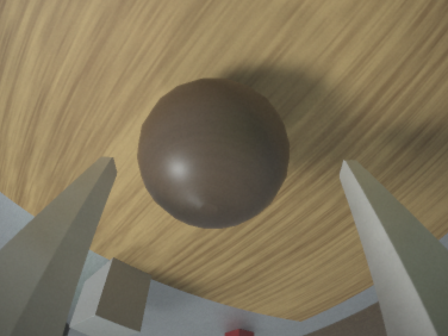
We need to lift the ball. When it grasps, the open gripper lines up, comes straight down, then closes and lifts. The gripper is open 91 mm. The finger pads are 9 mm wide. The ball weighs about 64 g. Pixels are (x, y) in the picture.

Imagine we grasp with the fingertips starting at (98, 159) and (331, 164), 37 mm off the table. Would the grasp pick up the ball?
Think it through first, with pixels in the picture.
Way in: clear.
The fingers overlap it by 22 mm from their tips.
Width at the pads: 56 mm
Once gripped, the pads press on it about 10° from head-on.
Weight: about 64 g
Center of mass: (213, 153), 0 mm horizontally from the middle of where it's gripped
The pads can hold that.
Answer: Yes
